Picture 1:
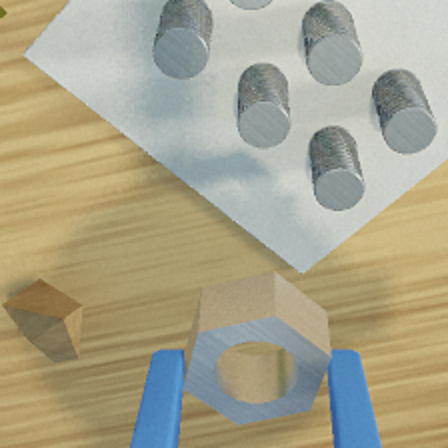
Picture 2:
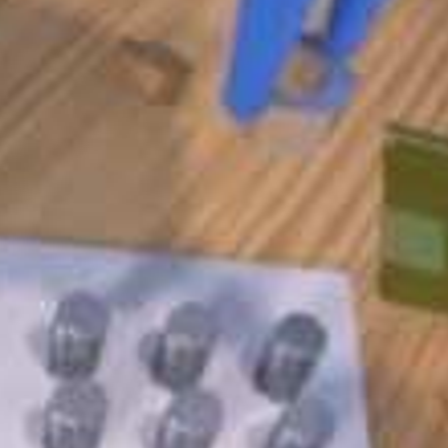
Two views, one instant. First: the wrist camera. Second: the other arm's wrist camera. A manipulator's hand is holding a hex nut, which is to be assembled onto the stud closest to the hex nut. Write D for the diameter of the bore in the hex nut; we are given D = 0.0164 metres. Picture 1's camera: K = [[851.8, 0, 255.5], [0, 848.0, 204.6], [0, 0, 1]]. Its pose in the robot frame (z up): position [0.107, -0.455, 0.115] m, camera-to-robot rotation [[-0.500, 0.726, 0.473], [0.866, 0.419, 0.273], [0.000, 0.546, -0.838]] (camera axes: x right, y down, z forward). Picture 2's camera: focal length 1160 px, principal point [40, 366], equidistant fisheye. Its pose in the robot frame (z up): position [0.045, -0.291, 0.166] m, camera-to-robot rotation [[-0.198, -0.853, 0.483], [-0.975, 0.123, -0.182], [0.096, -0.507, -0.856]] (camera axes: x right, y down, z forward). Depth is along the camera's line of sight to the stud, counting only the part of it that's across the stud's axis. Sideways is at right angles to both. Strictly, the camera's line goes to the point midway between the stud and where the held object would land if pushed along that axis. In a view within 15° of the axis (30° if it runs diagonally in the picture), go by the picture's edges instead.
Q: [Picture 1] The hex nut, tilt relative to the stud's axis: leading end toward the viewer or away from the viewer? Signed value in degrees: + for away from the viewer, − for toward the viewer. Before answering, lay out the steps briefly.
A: If it were straight, the hex nut would be seen about 41° from end-on
It's seen about 41° from end-on
Its rear end leans 41 - 41 = 0°
So: 0
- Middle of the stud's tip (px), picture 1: [263, 126]
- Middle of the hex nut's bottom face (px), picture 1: [256, 325]
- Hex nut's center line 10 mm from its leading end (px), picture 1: [256, 359]
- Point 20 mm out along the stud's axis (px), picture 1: [264, 160]
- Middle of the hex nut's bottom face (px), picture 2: [279, 110]
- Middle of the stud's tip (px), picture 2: [195, 323]
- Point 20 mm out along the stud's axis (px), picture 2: [210, 283]
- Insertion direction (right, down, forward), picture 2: [-0.10, 0.51, 0.86]
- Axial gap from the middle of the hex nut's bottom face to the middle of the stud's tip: 87.6 mm
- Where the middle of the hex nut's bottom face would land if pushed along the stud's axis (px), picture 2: [200, 319]
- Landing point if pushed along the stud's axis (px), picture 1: [256, 126]
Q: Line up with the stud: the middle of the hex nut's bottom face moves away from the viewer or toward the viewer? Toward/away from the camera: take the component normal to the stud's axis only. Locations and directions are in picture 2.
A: Toward
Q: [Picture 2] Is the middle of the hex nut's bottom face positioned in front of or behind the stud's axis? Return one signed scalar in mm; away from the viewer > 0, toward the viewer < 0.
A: 2.1
